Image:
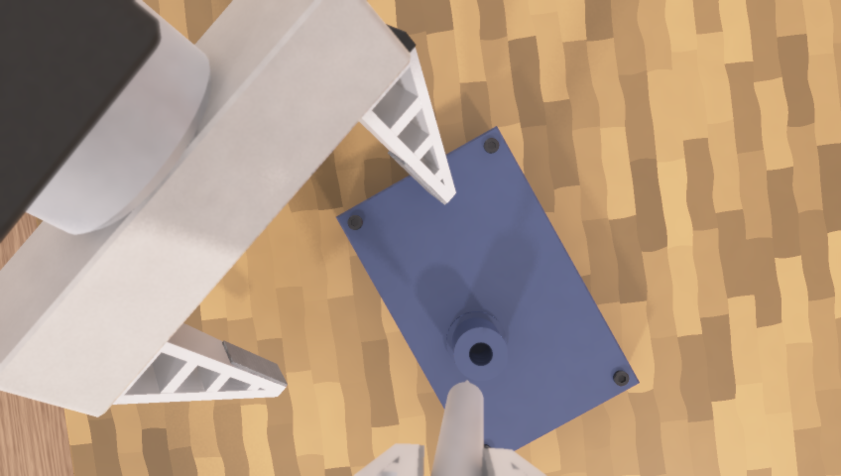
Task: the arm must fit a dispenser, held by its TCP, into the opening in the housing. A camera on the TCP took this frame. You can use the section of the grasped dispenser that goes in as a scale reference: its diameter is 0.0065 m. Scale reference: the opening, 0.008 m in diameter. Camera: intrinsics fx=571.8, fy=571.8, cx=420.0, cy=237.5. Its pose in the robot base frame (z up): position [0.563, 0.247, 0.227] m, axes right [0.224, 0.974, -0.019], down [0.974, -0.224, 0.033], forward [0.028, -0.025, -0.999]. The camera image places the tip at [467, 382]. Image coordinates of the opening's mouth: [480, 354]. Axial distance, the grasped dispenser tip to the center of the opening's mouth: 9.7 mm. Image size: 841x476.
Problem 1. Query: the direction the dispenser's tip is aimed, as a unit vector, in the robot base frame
[0.03, 0.09, -1.00]
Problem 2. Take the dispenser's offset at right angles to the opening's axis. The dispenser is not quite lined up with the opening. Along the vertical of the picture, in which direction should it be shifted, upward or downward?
Upward
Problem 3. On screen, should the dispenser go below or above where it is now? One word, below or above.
above
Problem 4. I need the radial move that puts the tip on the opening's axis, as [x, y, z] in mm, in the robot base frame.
[-5.4, 6.5, 0.0]
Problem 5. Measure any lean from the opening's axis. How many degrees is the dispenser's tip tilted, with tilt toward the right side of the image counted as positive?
5°
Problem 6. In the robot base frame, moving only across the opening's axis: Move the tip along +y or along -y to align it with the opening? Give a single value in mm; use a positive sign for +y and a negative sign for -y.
7
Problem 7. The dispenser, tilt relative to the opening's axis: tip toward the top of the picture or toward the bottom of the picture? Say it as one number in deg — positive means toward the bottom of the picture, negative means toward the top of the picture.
1
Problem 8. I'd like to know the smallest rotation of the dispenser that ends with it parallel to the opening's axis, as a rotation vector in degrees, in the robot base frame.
[-5, 2, 0]
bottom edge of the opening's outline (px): [480, 366]
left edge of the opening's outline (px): [469, 354]
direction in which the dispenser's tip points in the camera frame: [0.11, -0.02, 0.99]
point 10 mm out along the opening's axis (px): [483, 361]
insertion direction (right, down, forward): [0.02, -0.03, 1.00]
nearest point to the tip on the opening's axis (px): [483, 361]
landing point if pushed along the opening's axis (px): [465, 374]
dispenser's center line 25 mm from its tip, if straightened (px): [472, 408]
